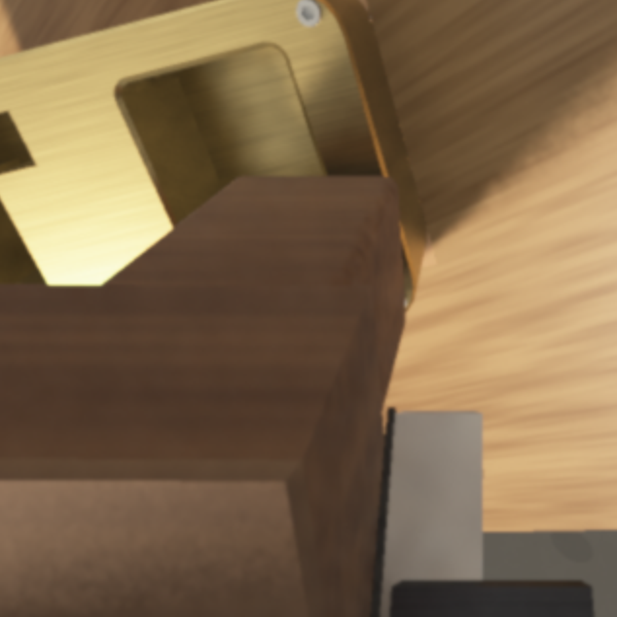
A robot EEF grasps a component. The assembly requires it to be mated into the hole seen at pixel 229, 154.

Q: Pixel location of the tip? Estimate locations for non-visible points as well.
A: [323, 256]
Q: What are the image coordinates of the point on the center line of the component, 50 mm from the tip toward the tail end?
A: [255, 368]
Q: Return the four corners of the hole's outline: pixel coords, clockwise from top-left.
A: [113, 86], [278, 44], [336, 217], [187, 251]
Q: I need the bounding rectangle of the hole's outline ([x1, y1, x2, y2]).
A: [113, 44, 336, 251]
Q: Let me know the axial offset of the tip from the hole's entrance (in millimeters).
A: 6.8 mm
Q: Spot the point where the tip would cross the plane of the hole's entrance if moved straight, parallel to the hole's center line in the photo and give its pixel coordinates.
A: [329, 246]
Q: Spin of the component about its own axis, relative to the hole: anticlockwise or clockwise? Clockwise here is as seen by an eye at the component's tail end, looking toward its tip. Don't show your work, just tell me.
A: clockwise
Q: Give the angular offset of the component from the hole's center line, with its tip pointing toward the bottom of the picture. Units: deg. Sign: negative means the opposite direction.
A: 0
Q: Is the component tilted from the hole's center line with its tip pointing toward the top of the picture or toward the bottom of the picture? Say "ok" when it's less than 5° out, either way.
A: ok
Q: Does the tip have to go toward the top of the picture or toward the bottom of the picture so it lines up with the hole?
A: up
